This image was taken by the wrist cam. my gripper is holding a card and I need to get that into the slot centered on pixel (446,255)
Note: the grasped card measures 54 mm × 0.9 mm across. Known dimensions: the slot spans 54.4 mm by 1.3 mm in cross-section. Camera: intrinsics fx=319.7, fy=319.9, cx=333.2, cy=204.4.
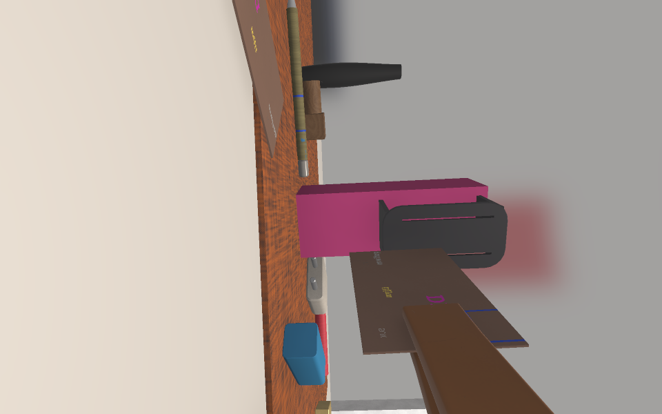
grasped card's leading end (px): (395, 250)
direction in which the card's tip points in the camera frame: [-0.01, -0.24, 0.97]
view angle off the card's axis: 24.4 deg
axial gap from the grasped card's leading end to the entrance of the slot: 9 mm
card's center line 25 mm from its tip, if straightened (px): (403, 269)
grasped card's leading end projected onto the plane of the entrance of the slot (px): (392, 245)

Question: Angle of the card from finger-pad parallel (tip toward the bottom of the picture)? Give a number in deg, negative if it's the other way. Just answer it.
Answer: 2.5

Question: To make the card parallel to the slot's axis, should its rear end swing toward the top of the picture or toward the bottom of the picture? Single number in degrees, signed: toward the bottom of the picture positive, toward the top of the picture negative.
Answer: -0.1

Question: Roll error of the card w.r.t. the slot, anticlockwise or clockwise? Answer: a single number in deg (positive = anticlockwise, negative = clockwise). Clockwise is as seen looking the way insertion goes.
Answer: 0.0

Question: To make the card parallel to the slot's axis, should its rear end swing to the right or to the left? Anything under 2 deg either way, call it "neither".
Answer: neither

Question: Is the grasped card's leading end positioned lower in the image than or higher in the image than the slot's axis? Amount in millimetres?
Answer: higher, 6 mm

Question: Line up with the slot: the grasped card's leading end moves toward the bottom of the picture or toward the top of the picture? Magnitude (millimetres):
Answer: down, 6 mm
